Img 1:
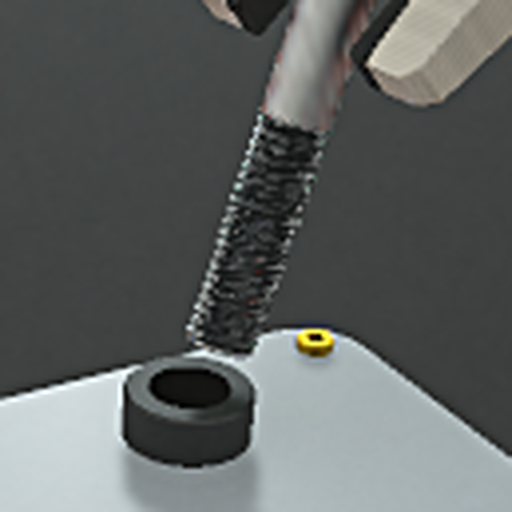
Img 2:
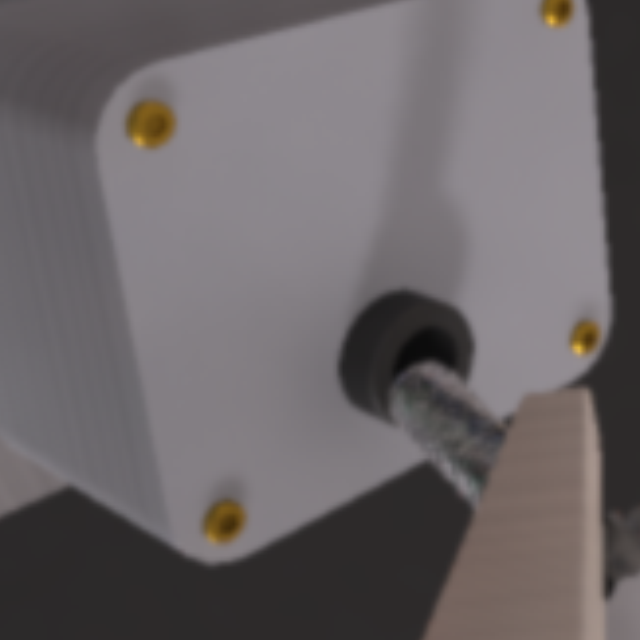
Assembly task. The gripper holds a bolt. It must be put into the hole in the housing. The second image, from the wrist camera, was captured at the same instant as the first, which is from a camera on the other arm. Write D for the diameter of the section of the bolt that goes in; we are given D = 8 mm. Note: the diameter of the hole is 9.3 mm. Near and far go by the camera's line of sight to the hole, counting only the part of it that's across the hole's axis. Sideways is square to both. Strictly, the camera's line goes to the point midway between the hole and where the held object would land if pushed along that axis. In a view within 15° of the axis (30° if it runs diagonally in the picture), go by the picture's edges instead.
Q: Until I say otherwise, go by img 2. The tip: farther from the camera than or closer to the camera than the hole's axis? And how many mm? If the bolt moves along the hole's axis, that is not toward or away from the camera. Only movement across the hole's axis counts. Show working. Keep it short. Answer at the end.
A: Img 2: tip at (422, 394), hole at (425, 366)
Img 1: tip at (219, 344), hole at (189, 387)
Let g be the gap along the axis, d the offset away from img 2's camera, and s the offset downward in img 2
s ≈ 3.0 mm
In img 2 it looks 0.9 mm out along the axis: 0.69 g + 0.73 d - 0.01 s = 0.9
In img 1 it looks 3.0 mm across the axis (right is positive): -0.99 d + 0.13 s = 3.0
Solving: g = 4.1 mm, d = -2.6 mm
=> closer, 2.6 mm

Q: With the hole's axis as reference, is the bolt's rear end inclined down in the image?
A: yes

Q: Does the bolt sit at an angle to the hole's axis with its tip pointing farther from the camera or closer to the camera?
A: farther
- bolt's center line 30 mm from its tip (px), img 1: (308, 83)
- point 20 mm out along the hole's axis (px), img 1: (201, 224)
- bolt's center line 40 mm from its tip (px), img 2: (596, 580)
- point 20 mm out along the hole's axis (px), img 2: (549, 416)
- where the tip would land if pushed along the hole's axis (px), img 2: (398, 384)
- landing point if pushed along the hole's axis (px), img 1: (217, 377)
